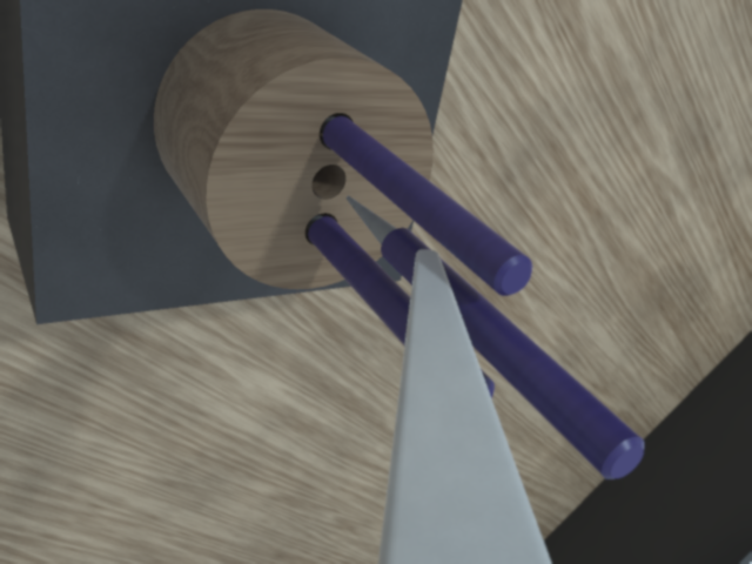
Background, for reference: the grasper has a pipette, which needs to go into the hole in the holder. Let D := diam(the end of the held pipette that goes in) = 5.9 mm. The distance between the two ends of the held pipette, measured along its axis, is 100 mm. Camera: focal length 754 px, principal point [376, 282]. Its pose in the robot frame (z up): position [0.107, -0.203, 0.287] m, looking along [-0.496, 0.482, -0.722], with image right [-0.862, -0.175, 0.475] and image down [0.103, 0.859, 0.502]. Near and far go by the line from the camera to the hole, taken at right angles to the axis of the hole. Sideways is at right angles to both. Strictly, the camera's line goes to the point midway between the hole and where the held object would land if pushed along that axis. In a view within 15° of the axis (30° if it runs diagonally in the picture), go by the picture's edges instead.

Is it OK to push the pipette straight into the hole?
Yes. It's lined up and straight, so guide it straight in.
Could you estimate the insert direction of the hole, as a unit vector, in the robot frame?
[0.00, 0.00, -1.00]
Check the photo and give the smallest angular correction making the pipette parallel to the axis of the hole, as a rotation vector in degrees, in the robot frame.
[0, 0, 0]
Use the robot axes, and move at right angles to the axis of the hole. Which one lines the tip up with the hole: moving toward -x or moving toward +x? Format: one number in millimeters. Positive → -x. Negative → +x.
-0.5
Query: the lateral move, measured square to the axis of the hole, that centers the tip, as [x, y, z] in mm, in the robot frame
[0.5, 0.1, 0.0]
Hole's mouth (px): [329, 182]
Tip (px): [348, 197]
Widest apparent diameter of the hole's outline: 38 px
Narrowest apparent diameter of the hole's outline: 31 px
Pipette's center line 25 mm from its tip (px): [396, 243]
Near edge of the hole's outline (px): [317, 171]
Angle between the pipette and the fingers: 28 degrees
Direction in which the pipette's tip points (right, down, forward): [-0.48, -0.51, 0.72]
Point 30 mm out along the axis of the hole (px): [383, 234]
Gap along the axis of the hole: 10.1 mm
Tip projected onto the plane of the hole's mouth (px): [330, 181]
